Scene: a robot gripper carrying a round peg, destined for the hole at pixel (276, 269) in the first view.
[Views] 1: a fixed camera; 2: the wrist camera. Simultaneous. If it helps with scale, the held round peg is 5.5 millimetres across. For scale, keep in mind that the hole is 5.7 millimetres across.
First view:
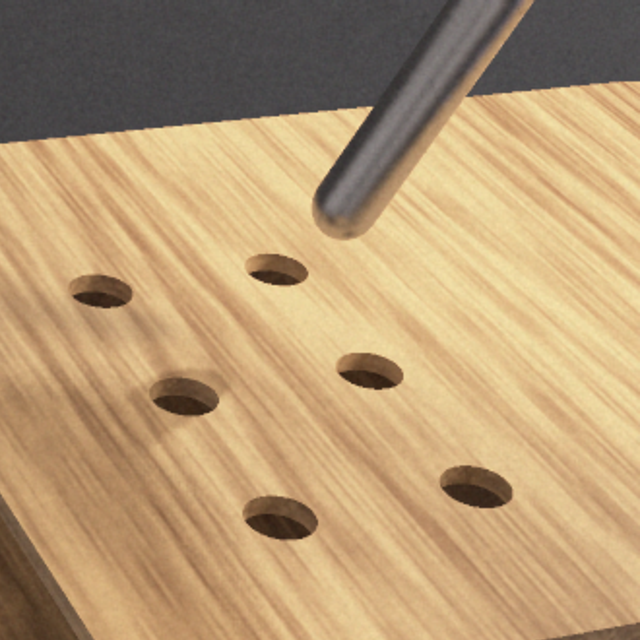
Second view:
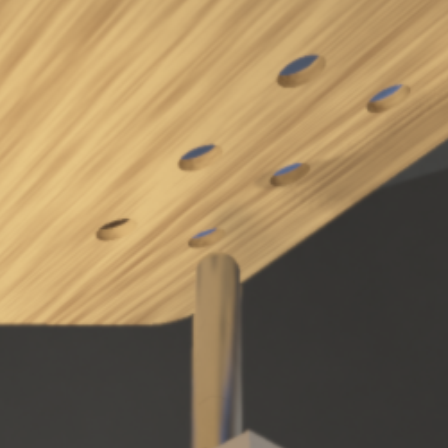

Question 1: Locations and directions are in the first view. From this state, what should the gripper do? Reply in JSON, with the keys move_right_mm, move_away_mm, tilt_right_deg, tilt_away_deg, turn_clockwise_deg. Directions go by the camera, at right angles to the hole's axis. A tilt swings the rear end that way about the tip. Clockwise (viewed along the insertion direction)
{"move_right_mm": -3.5, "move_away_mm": 11.6, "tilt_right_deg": -23, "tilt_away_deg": -14, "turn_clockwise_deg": 0}
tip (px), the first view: (326, 233)
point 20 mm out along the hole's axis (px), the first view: (318, 60)
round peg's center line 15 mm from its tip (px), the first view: (436, 77)
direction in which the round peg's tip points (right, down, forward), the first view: [-0.49, 0.76, 0.43]
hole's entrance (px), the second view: (116, 229)
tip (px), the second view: (217, 257)
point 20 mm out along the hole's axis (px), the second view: (162, 368)
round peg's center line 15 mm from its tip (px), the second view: (217, 356)
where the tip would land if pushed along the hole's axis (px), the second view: (191, 185)
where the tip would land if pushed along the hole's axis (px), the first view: (303, 341)

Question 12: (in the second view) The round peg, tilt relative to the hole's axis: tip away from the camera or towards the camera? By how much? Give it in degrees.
22 degrees away
